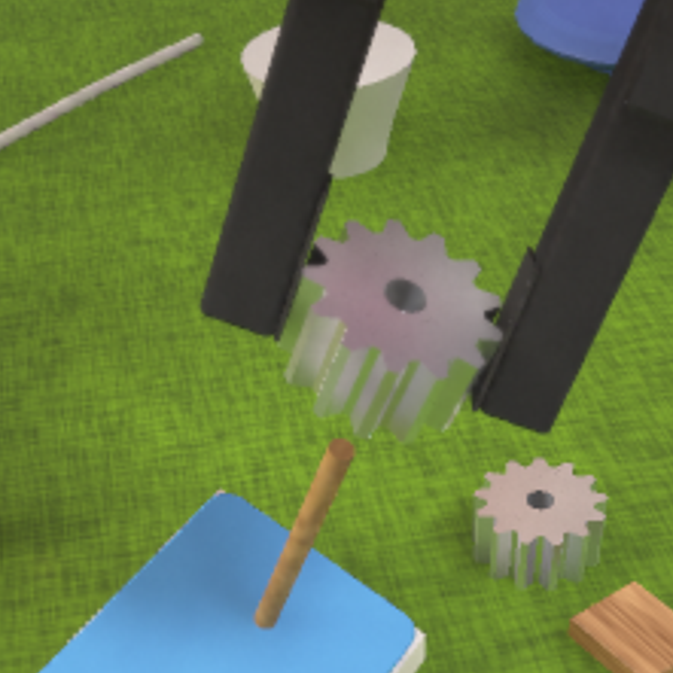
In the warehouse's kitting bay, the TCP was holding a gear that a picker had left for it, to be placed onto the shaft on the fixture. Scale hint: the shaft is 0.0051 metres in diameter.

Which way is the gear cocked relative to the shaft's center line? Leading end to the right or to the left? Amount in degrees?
1° left
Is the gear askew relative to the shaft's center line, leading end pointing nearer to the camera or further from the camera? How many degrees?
1° further
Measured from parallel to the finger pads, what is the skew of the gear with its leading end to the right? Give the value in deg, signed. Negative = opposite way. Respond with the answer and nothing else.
-1
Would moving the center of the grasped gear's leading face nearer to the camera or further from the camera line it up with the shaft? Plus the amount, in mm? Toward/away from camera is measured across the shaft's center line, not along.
0.7 mm further
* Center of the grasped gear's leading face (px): (374, 363)
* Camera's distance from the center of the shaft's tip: 22.7 cm
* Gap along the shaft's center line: 22.8 mm
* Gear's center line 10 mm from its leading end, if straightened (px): (393, 320)
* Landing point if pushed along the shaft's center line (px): (335, 449)
